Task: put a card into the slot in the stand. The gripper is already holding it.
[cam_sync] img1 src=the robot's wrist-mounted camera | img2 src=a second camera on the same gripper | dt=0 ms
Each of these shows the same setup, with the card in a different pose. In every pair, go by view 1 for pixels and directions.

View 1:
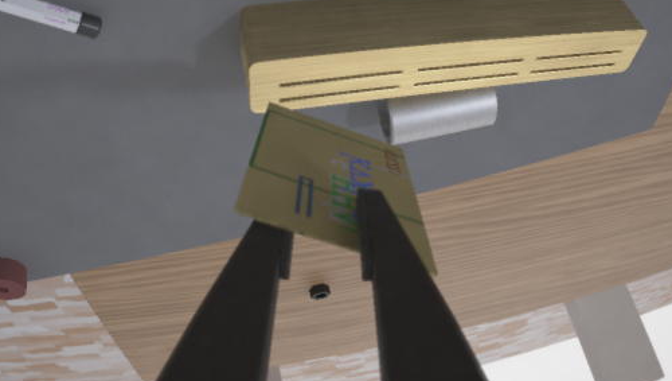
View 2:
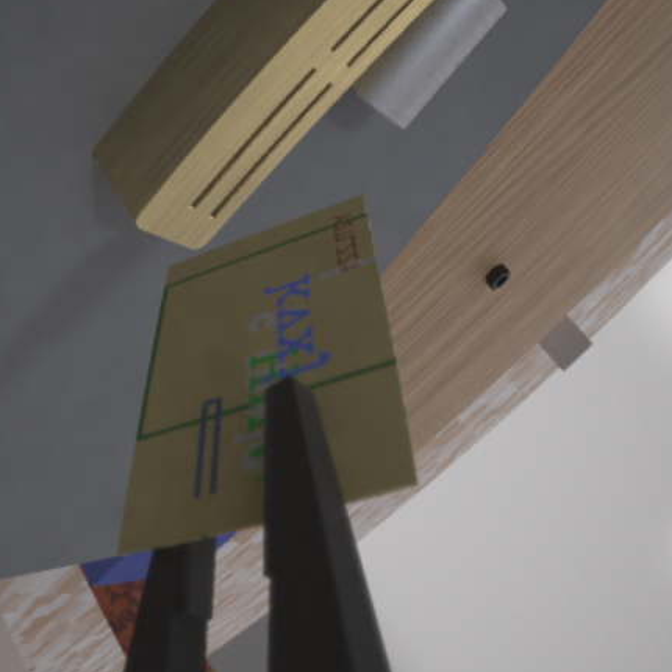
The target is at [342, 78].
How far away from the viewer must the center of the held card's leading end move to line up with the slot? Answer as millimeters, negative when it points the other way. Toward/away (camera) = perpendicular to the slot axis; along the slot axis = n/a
15.5
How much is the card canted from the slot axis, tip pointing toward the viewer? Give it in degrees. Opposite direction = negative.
-33.8

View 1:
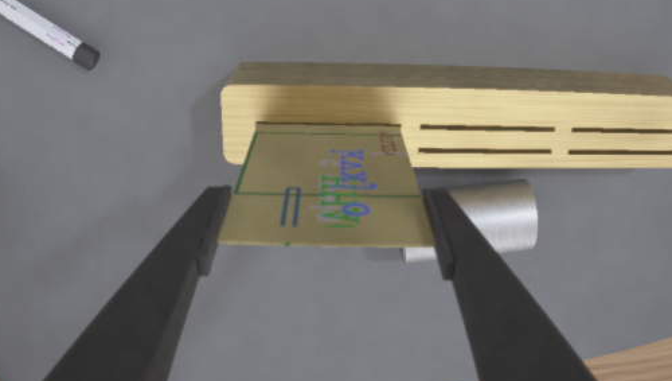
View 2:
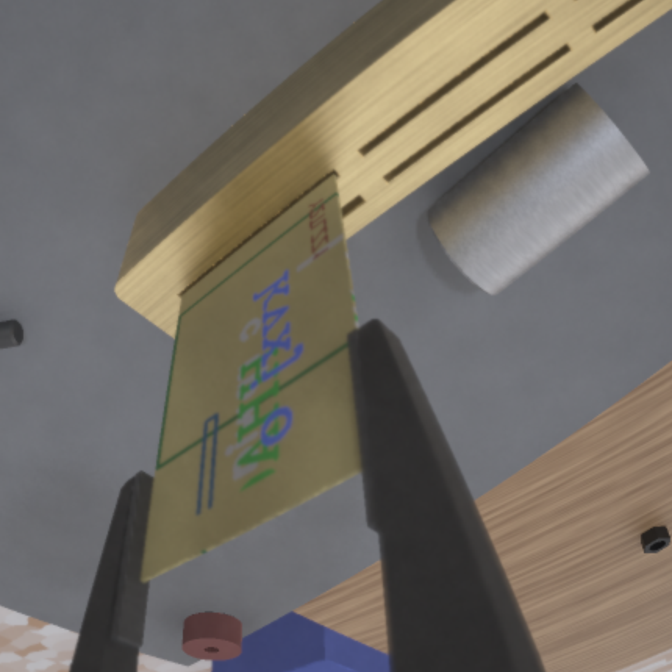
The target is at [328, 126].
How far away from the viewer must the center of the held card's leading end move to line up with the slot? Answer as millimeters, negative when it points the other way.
0.0
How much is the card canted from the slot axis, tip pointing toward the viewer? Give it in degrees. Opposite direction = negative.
0.0

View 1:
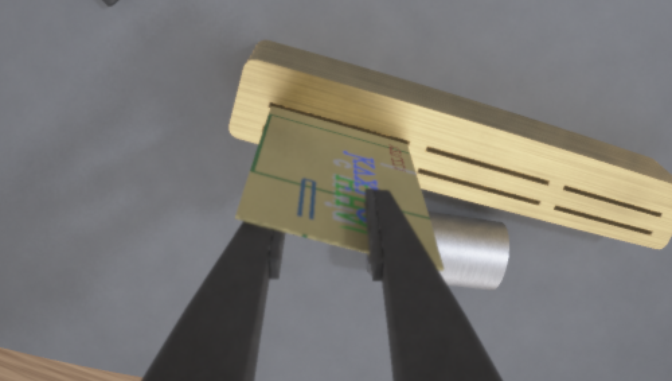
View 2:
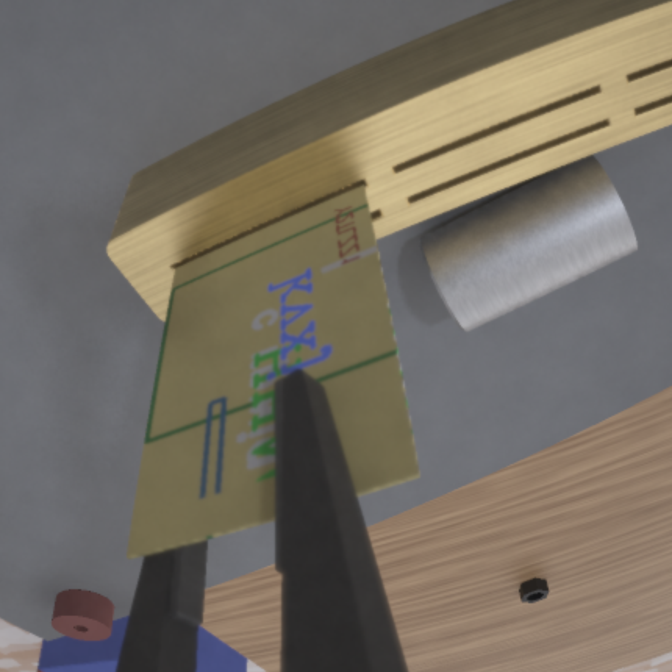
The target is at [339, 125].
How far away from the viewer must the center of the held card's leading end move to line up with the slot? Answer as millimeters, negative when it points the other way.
-0.3
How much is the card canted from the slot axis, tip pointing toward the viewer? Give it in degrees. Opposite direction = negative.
0.1

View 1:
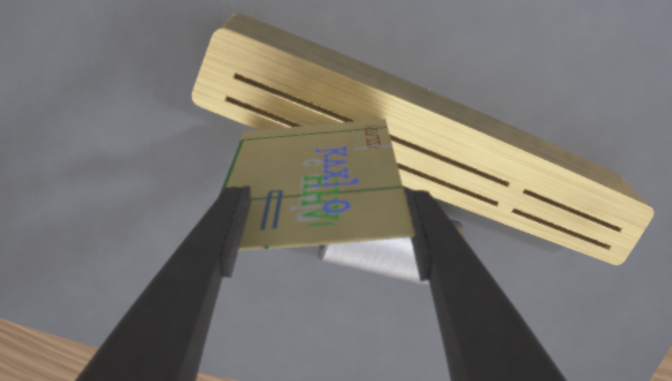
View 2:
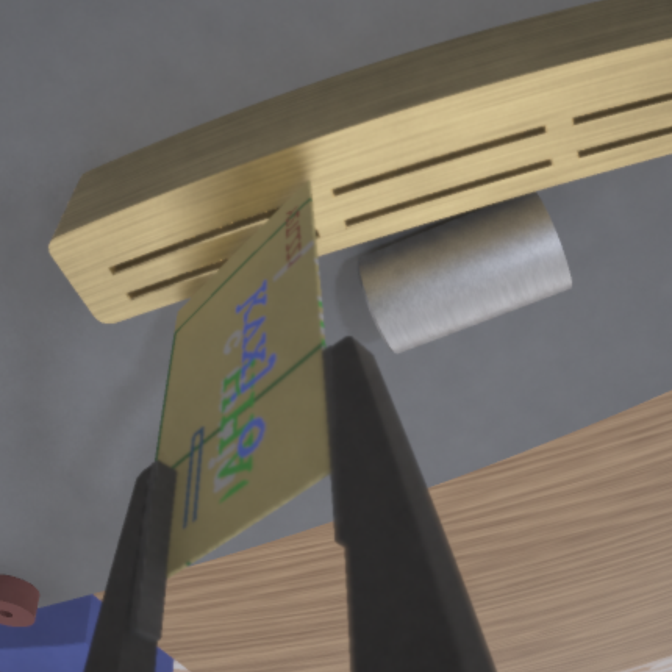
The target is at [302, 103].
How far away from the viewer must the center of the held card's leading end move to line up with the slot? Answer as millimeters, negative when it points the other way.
-8.1
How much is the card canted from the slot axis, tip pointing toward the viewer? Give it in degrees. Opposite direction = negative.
0.0
